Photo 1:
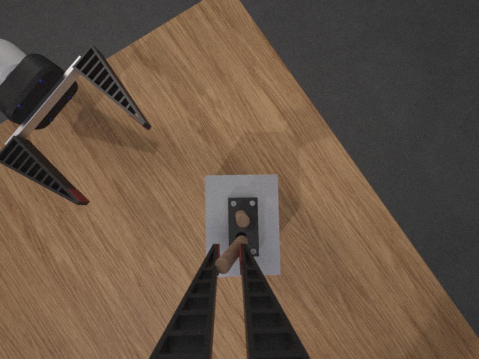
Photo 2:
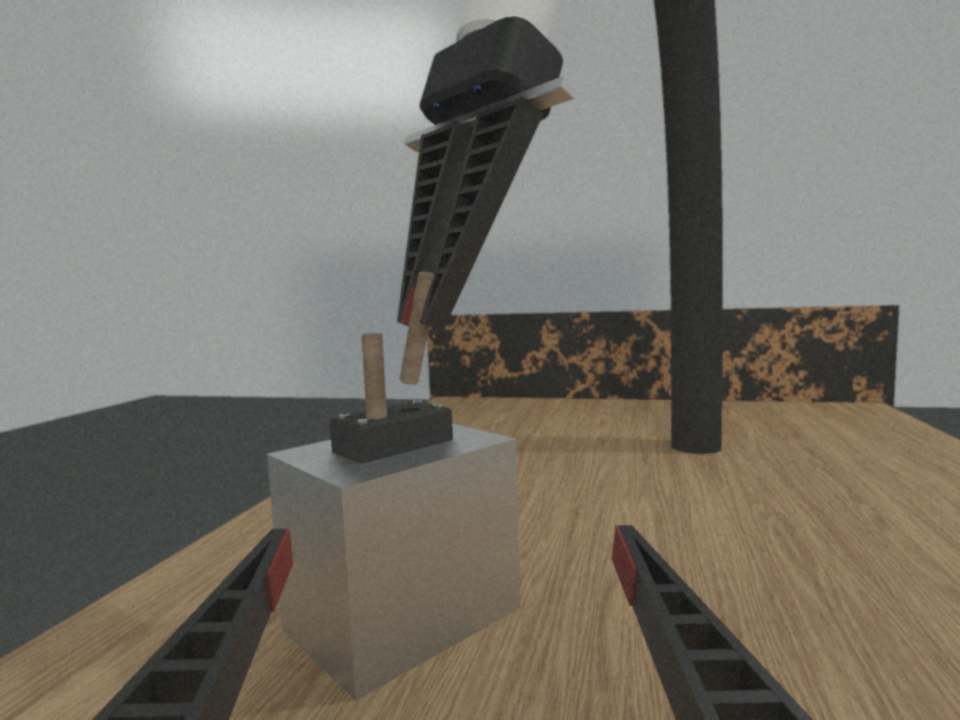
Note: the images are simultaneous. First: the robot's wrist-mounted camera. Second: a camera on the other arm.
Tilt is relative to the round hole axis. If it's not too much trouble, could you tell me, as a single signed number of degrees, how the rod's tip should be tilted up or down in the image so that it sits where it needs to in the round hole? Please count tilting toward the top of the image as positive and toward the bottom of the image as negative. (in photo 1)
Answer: -4.6°
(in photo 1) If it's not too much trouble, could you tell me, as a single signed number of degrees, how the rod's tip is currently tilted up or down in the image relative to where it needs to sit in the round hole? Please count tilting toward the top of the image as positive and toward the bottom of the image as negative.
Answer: +4.6°
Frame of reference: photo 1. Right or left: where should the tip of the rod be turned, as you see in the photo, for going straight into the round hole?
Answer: left
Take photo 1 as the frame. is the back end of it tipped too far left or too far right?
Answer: left
